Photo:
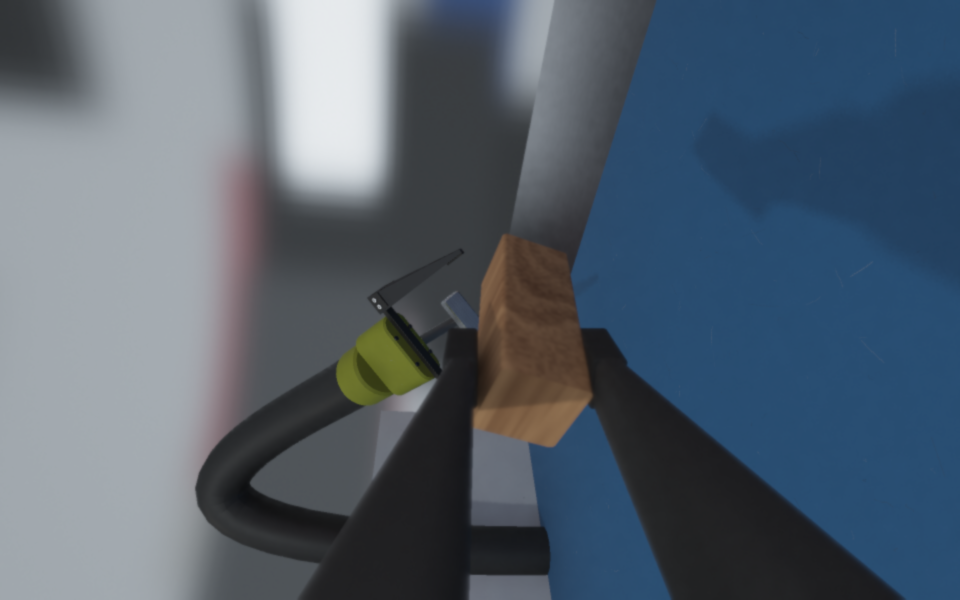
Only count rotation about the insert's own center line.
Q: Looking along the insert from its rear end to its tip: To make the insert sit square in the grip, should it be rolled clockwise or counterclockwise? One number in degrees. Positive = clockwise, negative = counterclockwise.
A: -19
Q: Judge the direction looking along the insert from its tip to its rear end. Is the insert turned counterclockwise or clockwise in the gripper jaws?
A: counterclockwise
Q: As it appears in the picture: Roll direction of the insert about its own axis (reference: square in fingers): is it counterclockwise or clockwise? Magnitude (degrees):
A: 19 deg clockwise
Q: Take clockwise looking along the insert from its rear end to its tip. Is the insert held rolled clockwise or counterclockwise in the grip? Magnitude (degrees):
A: 19 deg clockwise
